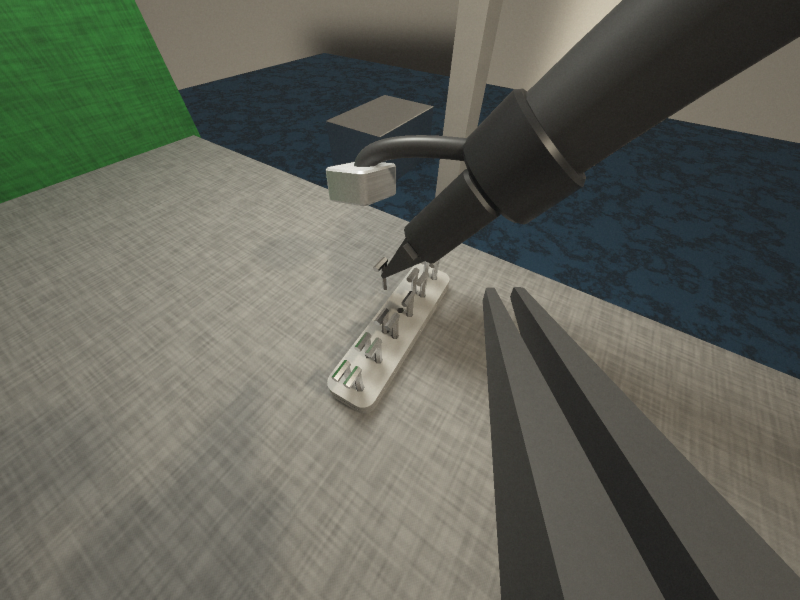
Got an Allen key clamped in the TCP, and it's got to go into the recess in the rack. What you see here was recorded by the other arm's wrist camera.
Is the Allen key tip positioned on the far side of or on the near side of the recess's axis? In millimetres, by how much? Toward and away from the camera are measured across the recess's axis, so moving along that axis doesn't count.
far side, 23.9 mm
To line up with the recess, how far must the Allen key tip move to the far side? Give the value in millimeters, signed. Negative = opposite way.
-23.9
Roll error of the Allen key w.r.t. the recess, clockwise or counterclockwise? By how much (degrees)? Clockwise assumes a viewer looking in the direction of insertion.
Hard to tell from this view: probably between 11 degrees clockwise and 35 degrees counterclockwise. I'd look again from closer, or from another side.
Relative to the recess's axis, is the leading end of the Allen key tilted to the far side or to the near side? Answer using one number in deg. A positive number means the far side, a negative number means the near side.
-1
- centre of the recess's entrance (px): [400, 310]
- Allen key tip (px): [385, 288]
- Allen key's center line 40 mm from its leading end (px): [383, 259]
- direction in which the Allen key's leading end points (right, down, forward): [0.02, 0.65, 0.76]
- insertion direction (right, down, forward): [-0.02, 0.64, 0.77]
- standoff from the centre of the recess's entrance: 7.6 mm
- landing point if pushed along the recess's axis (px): [385, 292]
